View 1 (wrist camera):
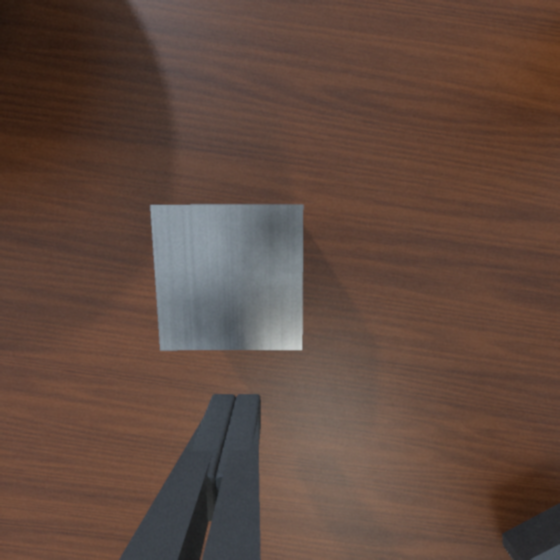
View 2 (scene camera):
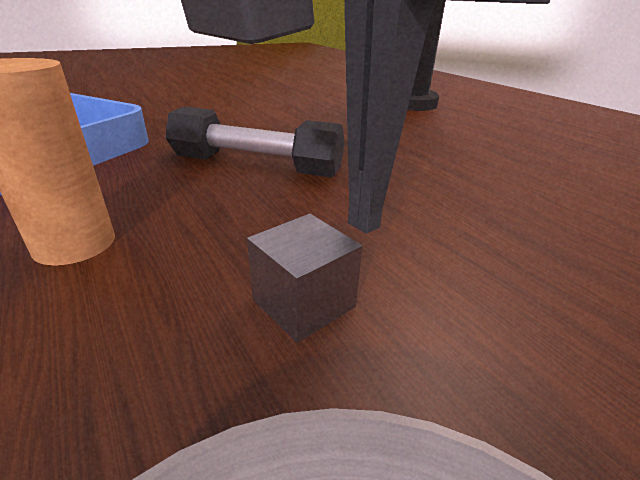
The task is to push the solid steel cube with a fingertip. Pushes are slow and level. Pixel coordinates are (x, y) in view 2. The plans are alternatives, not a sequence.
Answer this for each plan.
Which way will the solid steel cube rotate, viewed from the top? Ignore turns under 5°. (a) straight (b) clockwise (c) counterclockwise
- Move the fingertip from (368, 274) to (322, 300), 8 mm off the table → b
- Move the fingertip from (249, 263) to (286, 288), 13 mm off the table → c
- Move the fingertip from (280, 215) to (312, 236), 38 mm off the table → b
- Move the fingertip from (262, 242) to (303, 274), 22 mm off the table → a
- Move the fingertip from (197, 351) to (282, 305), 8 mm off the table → a
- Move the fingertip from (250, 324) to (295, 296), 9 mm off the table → a
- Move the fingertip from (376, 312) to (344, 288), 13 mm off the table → c
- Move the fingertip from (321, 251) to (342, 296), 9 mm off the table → b
